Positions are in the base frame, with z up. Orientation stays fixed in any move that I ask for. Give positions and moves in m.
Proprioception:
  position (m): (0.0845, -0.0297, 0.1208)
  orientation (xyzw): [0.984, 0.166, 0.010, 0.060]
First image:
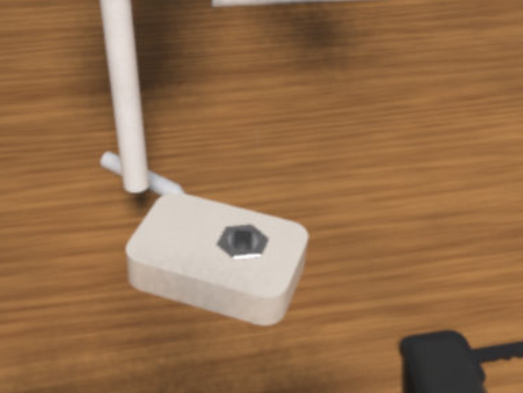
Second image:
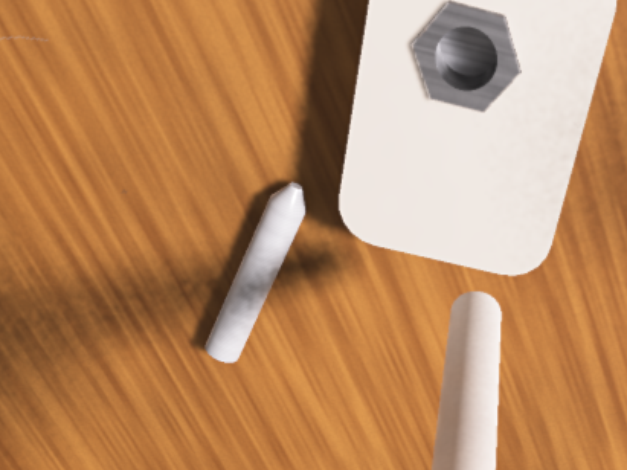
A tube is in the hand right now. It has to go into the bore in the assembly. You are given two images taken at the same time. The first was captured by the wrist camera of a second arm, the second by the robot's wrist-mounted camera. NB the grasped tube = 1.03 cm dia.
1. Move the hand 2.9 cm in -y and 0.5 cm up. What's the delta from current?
(0.0000, -0.0290, 0.0050)
